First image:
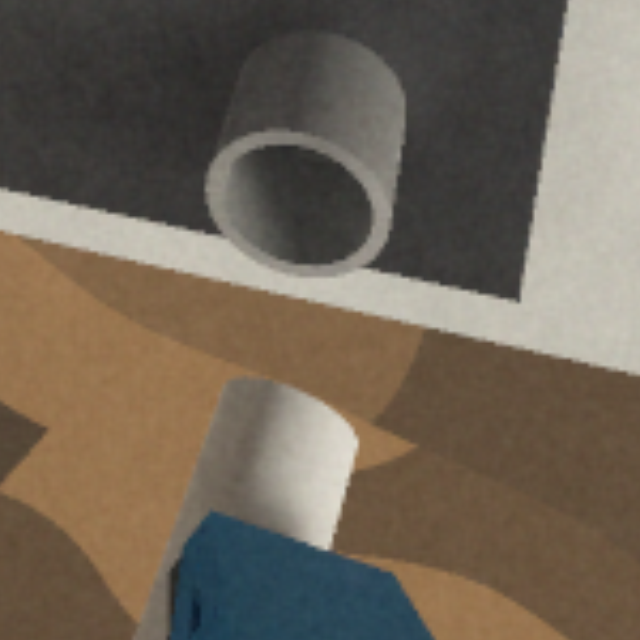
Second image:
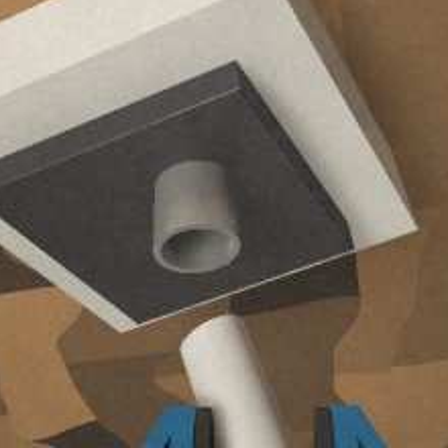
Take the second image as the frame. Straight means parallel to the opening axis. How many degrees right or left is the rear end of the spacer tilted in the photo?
18° right.

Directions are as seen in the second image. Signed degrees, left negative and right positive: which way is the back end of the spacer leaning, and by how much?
+18°

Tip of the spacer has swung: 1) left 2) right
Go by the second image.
1

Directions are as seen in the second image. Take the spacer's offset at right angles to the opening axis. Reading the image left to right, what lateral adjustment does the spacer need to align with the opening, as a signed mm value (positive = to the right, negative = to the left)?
-2.1 mm

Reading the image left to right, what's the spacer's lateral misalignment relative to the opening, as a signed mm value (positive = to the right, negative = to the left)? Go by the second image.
+2.1 mm

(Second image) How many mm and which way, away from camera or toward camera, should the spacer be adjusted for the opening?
4.2 mm away from the camera.

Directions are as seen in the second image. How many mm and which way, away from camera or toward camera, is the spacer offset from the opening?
4.2 mm toward the camera.
